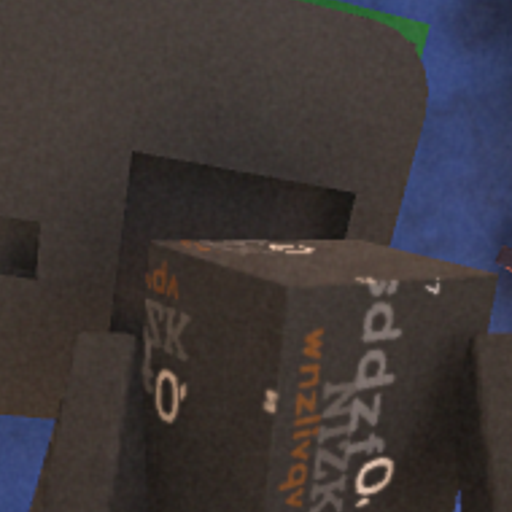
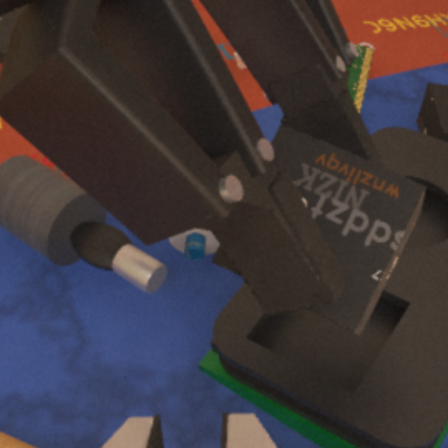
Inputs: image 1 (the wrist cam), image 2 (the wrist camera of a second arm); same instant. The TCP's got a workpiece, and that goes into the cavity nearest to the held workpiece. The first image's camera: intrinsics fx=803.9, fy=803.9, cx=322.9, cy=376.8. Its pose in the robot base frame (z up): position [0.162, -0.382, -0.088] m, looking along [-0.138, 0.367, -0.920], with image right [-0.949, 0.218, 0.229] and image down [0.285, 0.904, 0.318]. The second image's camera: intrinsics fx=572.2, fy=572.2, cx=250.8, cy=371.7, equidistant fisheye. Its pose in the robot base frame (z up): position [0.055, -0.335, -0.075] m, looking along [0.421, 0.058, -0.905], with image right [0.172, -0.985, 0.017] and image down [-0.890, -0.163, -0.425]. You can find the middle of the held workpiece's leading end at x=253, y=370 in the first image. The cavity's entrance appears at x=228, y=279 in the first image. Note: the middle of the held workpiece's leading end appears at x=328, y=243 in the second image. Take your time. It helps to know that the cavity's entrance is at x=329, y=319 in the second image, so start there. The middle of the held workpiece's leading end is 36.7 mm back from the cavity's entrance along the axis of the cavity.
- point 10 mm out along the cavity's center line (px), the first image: x=234, y=299
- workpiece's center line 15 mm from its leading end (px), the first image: x=324, y=402
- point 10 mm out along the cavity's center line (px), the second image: x=330, y=301
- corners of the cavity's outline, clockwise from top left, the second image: x=309, y=256, x=411, y=302, x=353, y=394, x=245, y=337
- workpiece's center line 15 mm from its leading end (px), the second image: x=322, y=232
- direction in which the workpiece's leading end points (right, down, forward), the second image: [0.24, -0.04, 0.97]
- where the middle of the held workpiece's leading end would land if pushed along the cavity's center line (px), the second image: x=328, y=319
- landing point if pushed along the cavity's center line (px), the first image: x=229, y=282
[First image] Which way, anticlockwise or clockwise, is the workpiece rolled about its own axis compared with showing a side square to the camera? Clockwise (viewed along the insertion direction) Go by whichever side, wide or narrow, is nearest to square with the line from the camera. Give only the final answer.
anticlockwise
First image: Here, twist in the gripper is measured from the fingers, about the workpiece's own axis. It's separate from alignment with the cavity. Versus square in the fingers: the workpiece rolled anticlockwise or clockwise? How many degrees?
10 deg clockwise
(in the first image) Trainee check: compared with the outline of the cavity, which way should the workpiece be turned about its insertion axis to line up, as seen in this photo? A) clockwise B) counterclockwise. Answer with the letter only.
A
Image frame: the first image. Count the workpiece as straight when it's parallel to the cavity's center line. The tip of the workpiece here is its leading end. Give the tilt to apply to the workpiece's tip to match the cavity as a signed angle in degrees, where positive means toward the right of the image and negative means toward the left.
+32°
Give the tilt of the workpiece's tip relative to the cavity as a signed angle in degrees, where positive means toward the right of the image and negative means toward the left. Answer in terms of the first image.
-32°
